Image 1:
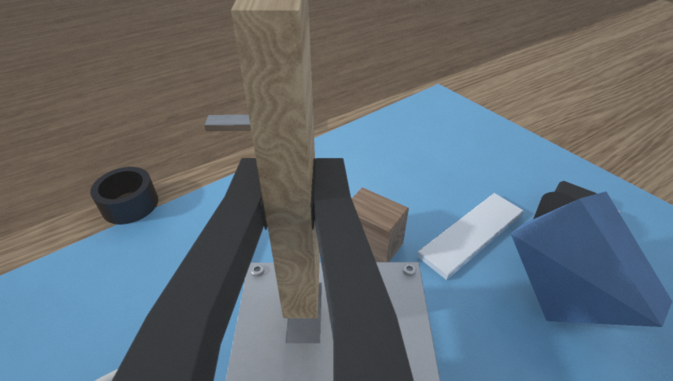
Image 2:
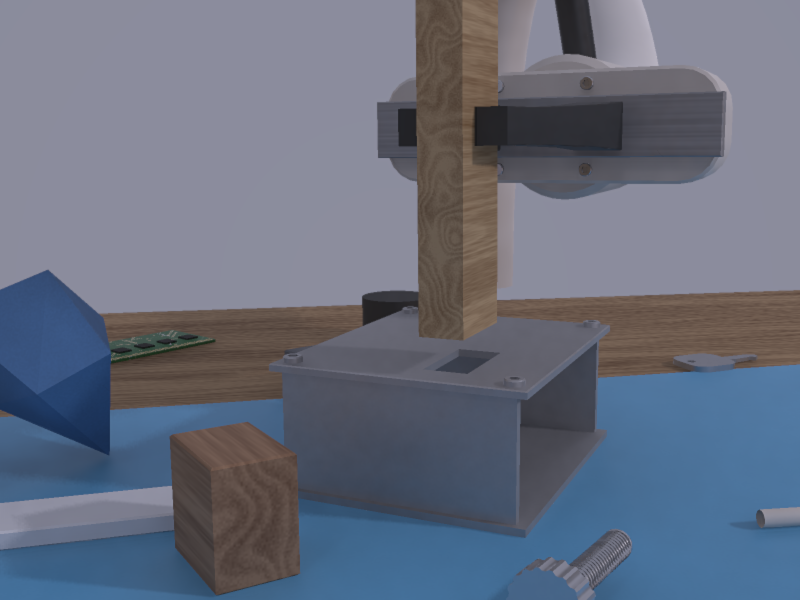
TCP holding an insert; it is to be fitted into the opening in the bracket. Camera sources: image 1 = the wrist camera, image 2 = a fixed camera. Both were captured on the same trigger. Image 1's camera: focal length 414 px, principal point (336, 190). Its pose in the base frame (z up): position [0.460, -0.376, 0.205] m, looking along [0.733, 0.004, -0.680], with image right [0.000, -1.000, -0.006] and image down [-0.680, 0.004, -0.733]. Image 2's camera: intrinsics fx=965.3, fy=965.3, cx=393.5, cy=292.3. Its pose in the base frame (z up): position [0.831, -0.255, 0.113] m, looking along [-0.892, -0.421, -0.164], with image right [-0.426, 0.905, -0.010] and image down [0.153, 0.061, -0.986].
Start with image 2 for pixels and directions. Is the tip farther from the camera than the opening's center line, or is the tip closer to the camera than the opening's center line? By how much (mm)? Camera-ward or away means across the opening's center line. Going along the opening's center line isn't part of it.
5 mm closer
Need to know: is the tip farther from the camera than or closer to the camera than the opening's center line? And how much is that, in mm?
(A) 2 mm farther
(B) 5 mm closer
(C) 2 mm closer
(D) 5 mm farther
B
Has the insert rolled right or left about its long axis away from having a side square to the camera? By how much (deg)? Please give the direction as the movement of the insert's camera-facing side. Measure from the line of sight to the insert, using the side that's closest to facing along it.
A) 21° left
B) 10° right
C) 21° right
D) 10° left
A
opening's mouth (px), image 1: (304, 311)
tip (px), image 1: (302, 287)
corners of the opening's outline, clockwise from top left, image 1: (291, 282), (322, 282), (320, 343), (285, 343)
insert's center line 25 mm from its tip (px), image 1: (298, 250)
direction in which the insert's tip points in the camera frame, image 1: [0.00, 0.73, 0.68]
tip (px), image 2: (459, 329)
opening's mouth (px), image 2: (463, 360)
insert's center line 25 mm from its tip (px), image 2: (459, 247)
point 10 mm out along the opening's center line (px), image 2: (463, 329)
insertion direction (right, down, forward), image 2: [0.01, 0.99, 0.16]
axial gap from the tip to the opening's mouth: 11 mm
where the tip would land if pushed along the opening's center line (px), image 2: (459, 364)
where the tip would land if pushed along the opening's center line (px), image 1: (303, 301)
